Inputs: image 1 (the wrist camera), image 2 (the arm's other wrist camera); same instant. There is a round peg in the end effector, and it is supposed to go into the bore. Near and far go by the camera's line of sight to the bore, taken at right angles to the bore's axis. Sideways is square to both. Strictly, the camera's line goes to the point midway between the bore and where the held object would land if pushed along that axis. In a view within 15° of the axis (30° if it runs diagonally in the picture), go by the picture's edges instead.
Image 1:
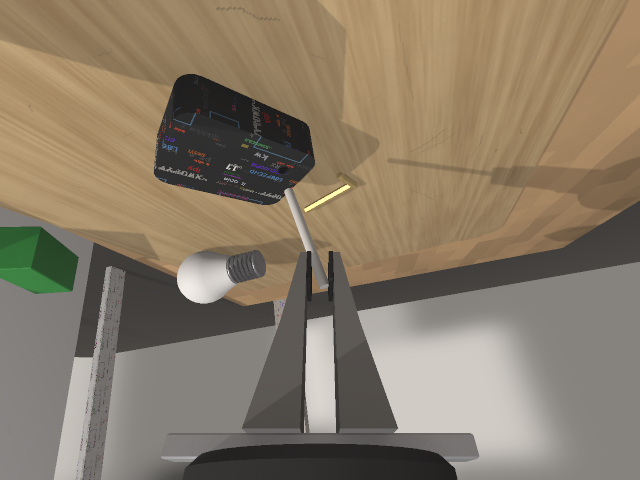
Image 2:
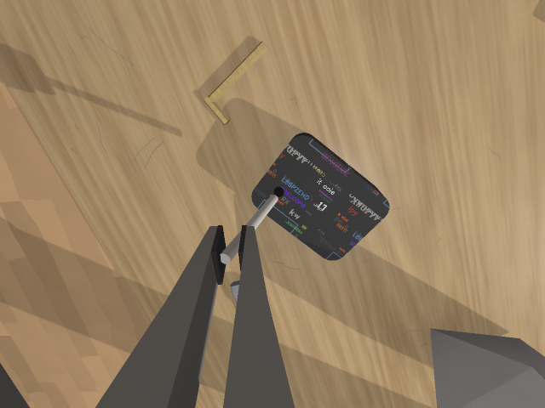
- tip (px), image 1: [288, 191]
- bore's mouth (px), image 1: [284, 170]
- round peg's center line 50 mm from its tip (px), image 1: [321, 277]
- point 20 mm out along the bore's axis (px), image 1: [288, 203]
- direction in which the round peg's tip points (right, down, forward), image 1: [-0.33, -0.82, 0.47]
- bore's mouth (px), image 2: [278, 191]
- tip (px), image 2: [274, 198]
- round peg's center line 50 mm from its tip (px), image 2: [230, 252]
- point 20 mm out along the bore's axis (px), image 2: [273, 203]
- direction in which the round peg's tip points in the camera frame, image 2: [0.33, -0.42, 0.85]
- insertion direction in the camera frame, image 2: [0.14, -0.33, 0.93]
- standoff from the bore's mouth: 12.5 mm
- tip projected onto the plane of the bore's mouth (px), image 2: [276, 191]
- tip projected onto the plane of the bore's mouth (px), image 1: [286, 170]
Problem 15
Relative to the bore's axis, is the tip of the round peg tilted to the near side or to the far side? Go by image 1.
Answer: far side
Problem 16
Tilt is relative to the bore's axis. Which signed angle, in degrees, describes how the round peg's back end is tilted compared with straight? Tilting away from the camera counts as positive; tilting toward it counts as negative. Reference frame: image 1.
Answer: -6.6°
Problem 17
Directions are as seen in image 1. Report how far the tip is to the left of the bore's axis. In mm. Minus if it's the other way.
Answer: -0.9
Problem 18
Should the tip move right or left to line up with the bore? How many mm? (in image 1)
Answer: left, 0.9 mm
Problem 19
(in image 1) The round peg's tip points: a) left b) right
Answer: a
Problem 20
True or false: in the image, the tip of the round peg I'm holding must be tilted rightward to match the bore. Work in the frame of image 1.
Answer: True
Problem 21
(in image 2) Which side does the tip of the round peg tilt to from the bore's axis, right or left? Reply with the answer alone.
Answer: right
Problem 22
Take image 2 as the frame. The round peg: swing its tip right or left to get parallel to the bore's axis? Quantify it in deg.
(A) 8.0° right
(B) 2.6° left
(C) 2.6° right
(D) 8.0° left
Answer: D
